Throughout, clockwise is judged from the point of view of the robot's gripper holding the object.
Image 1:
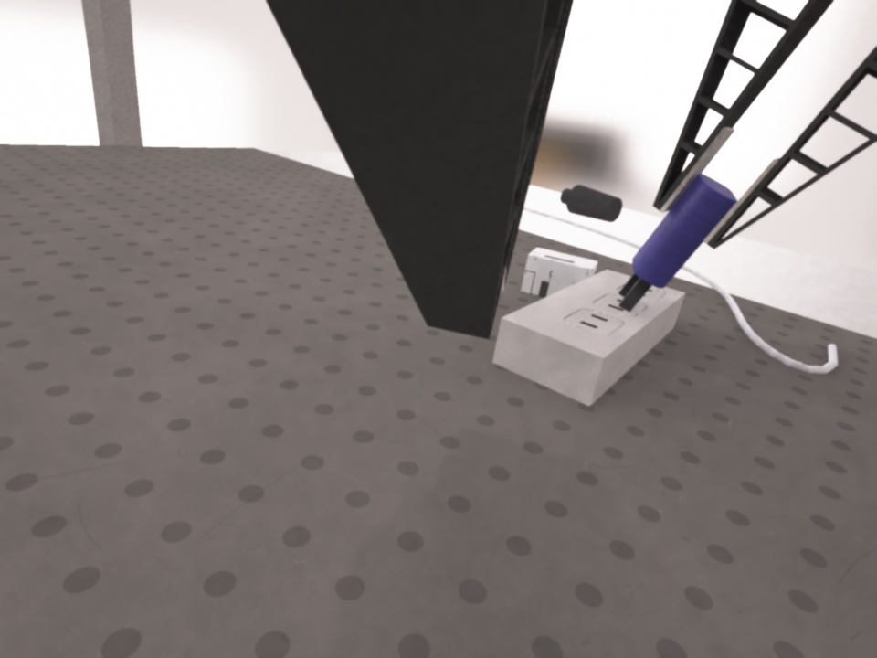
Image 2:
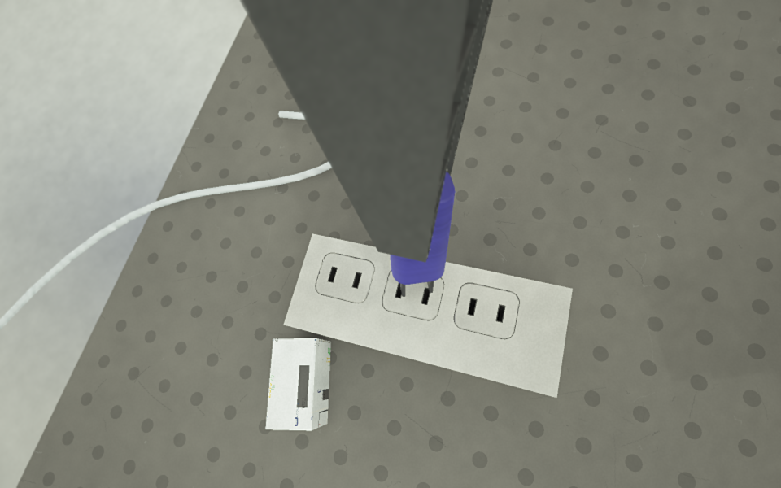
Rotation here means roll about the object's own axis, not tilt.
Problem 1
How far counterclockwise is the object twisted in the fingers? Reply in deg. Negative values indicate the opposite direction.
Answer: +25

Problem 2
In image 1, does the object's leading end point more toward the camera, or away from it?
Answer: Away
